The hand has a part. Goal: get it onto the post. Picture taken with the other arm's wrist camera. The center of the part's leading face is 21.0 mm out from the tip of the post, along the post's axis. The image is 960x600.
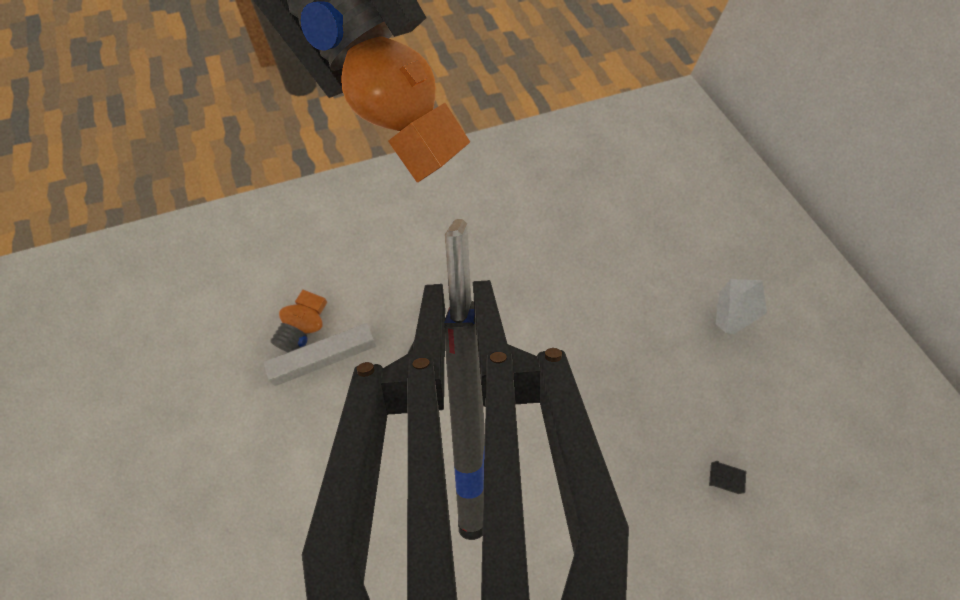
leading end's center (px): (445, 161)
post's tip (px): (456, 224)
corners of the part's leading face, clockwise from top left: (416, 183), (448, 157), (471, 141), (441, 167)
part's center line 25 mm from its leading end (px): (398, 92)
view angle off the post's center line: 77 degrees
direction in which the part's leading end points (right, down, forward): [0.55, 0.77, 0.31]
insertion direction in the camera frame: [0.04, 0.93, 0.37]
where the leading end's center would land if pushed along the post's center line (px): (449, 225)
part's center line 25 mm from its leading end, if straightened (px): (439, 77)
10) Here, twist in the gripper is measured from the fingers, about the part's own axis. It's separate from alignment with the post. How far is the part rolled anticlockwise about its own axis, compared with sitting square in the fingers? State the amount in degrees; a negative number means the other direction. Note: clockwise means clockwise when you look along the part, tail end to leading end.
0
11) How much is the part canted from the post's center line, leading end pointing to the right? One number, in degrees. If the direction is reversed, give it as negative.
+31
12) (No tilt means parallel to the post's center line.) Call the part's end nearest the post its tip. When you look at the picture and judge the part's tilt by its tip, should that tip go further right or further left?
The tip should go further left.
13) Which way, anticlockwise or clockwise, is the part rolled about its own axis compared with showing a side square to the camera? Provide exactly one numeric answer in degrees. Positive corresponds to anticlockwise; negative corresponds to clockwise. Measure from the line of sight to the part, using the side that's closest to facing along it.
-30
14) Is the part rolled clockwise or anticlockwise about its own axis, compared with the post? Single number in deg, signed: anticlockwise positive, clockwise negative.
-19
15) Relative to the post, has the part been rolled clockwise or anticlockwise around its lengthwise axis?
clockwise
